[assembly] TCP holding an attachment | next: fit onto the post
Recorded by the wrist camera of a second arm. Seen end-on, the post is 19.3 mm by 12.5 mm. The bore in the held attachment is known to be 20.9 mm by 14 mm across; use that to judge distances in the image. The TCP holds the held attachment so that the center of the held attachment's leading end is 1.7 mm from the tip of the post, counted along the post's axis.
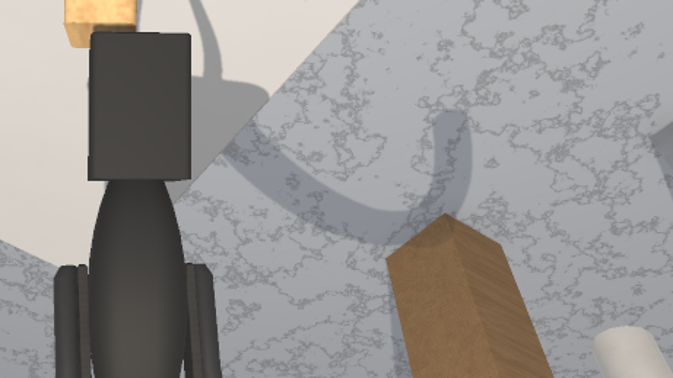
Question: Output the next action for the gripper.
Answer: Twist the attachment 4° counterclockwise, as seen from its tail end. Shift the attachment 6.3 mm left. Then slide it straight on.
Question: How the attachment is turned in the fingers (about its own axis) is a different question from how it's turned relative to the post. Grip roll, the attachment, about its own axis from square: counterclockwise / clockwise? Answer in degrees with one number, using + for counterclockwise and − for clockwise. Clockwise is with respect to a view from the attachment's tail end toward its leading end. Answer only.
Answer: 11
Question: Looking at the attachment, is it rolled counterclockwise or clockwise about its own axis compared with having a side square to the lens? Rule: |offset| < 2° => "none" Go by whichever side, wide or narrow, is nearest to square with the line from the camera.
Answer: Clockwise
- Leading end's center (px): (136, 45)
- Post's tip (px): (101, 36)
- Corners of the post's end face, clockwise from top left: (62, 22), (136, 23), (135, 49), (71, 48)
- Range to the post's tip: 13.7 cm
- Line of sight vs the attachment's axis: 79°
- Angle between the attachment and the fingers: 13°
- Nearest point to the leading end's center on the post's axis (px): (101, 45)
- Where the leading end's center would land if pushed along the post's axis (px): (136, 36)
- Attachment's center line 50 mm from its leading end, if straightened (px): (131, 327)
